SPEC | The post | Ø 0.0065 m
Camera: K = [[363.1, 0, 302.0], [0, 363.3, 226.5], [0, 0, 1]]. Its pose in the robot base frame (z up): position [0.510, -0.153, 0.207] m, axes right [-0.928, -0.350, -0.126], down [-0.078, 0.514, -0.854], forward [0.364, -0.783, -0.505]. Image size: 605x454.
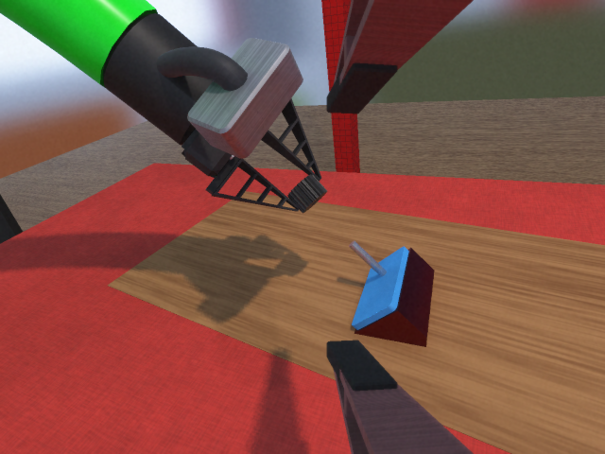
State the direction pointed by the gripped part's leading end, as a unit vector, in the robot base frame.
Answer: [-0.70, 0.20, -0.69]
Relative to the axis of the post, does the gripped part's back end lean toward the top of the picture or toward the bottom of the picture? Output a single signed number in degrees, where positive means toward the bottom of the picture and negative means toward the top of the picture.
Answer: -5
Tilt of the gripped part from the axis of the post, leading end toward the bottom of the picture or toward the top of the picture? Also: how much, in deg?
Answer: 5° down
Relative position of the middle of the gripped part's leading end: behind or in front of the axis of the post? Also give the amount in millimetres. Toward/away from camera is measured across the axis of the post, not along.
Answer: Unclear from this view: probably between 8 mm in front and 6 mm behind. I'd look again from closer, or from another side.
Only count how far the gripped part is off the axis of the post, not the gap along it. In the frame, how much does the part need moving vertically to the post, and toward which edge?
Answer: 4 mm, toward the bottom edge
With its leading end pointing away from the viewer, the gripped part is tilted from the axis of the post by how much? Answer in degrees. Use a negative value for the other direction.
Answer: -11
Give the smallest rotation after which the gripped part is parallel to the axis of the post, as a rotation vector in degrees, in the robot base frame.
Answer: [-8, -2, 8]
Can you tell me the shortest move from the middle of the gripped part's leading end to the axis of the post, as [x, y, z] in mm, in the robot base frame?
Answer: [3.5, 0.0, -3.3]
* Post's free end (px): (351, 243)
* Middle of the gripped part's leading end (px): (315, 202)
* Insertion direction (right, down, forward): [0.73, 0.67, 0.12]
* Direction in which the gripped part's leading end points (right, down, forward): [0.66, 0.75, -0.07]
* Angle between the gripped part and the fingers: 22°
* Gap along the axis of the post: 44 mm
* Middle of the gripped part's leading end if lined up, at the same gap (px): (311, 205)
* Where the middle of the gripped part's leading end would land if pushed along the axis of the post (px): (355, 240)
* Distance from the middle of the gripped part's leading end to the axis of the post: 5 mm
